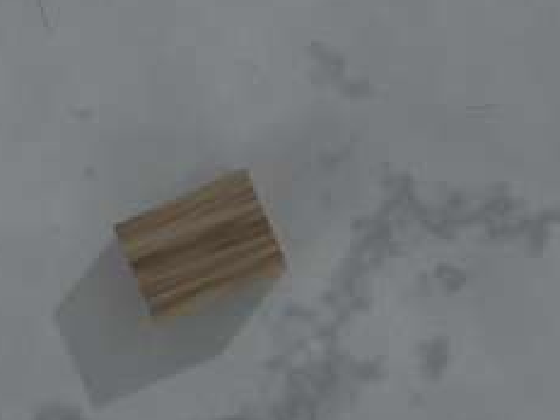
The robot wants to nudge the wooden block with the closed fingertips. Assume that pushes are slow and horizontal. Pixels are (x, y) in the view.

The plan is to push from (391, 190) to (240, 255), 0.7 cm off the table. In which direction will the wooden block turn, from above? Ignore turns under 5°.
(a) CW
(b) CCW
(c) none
a

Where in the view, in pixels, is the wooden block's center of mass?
(202, 247)

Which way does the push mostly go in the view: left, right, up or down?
left
